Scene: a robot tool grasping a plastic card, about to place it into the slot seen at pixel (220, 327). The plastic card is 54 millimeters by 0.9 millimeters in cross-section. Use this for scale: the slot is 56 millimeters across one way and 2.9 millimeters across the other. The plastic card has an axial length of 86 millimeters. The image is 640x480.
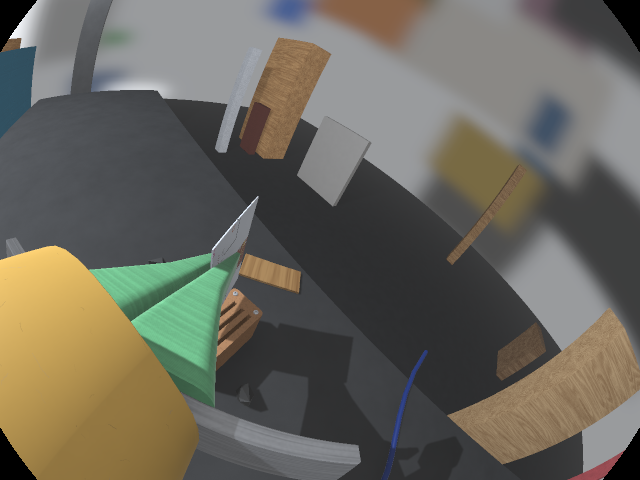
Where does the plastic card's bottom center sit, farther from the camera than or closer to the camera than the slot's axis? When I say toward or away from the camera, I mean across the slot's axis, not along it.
farther
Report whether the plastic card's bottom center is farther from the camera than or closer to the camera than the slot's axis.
farther
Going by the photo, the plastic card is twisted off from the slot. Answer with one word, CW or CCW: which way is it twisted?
CCW
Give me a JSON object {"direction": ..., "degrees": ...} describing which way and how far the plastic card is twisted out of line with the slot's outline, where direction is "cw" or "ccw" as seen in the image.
{"direction": "ccw", "degrees": 20}
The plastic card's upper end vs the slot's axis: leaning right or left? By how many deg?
2° left
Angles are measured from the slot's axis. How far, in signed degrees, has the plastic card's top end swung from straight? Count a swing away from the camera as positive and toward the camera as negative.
-3°
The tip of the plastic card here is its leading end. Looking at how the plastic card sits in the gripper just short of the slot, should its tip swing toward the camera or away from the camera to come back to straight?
Its tip should swing 3° toward the camera.
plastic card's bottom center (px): (223,301)
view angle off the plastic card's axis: 30°
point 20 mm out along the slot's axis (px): (222,315)
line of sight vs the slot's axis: 27°
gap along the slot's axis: 11.5 mm
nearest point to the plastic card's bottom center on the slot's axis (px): (221,321)
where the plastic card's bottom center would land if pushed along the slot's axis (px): (222,308)
